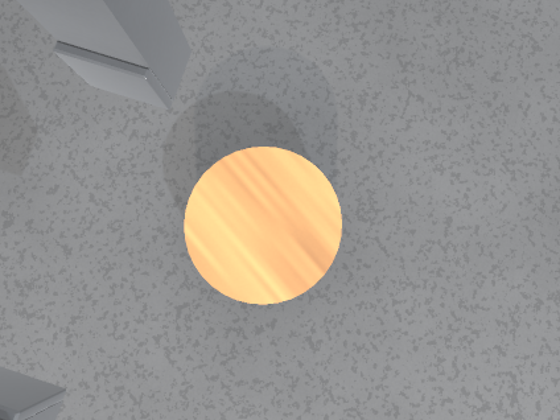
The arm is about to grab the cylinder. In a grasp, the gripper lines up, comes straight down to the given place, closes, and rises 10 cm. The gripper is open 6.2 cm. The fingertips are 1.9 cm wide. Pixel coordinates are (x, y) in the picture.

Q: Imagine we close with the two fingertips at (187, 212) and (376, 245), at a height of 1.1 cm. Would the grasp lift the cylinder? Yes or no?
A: Yes
